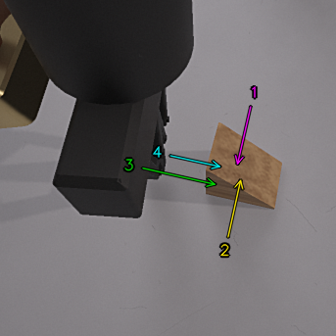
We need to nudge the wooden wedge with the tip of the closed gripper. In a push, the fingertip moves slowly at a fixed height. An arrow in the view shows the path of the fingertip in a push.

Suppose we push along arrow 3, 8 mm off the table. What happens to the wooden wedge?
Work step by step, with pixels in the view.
The push goes from (142, 168) to (214, 184).
In the view, it goes mostly right.
The center of mass is at (236, 168). Projected to the push's height, it's at (235, 172).
The push's line passes below the center of mass.
Pushing right, below the center of mass, turns it counterclockwise.
Answer: It slides, and turns counterclockwise by about 10° (seen from above).
